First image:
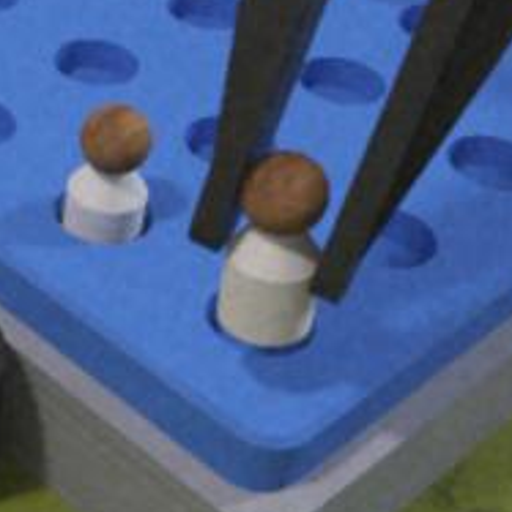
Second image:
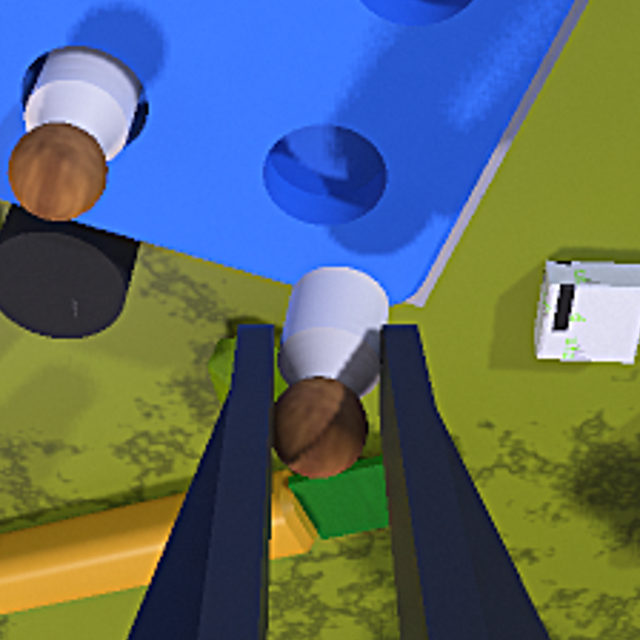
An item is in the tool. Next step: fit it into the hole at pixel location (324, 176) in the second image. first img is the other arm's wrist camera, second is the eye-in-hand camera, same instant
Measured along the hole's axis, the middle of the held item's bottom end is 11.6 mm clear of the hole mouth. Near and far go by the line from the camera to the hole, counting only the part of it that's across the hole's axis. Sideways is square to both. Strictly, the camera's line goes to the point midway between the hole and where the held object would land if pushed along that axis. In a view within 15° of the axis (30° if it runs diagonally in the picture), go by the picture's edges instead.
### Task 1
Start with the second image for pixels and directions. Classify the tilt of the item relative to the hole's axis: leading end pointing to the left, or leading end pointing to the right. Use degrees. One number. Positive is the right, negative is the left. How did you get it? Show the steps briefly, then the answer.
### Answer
Leading end at [339, 302]
20 mm back along its center line: [321, 409]
If it were straight, that would be at [334, 410]
The difference has a component of 12.7 px to the left
At about 8.08 px/mm, that's 12.7 / 8.08 = 1.6 mm
Its tail end leans asin(1.6 / 20) = 5° that way, so its leading end points to the right
Answer: 5
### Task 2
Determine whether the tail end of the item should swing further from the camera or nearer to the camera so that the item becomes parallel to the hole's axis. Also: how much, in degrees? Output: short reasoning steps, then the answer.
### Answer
If it were straight, the item would be seen about 42° from end-on
It's seen about 42° from end-on
Its tail end leans 42 - 42 = 0°
Answer: 0°
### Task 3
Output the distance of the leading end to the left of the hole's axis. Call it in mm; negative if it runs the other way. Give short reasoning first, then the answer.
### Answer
Leading end at [339, 302], hole at [324, 176]
Gap along the axis ≈ 11.6 mm
Pushed straight in, it lands at [342, 248]
Its miss has a component of 22.4 px to the right
Scale that way ≈ 7.07 px/mm
Offset = 22.4 / 7.07 = 3.2 mm
Answer: -3.2
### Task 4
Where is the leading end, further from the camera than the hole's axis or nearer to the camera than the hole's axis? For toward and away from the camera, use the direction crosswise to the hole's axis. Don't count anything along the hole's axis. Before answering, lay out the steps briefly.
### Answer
The second image: leading end at [339, 302], hole at [324, 176]
The first image: leading end at [263, 318], hole at [259, 319]
Let g be the gap along the axis, d the offset away from the second image's camera, and s the offset to the right in the second image
s ≈ 3.2 mm
In the second image it looks 16.9 mm out along the axis: 0.59 g + 0.81 d - 0.01 s = 16.9
In the first image it looks 0.3 mm out along the axis: 0.75 g - 0.64 d - 0.14 s = 0.3
Solving: g = 11.6 mm, d = 12.4 mm
Answer: Further
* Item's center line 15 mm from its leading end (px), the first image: [277, 238]
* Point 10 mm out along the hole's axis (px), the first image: [272, 272]
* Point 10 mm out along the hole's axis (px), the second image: [321, 221]
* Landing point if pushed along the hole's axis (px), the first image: [248, 372]
